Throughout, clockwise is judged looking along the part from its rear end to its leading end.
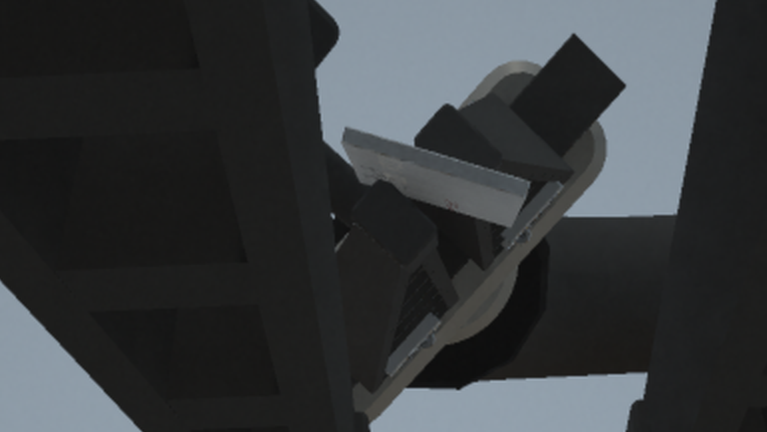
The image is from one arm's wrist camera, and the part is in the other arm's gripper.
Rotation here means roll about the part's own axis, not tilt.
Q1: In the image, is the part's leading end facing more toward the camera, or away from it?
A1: Toward

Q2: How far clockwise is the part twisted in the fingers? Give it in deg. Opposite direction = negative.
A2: 26.2

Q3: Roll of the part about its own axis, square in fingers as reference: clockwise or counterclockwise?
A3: Clockwise
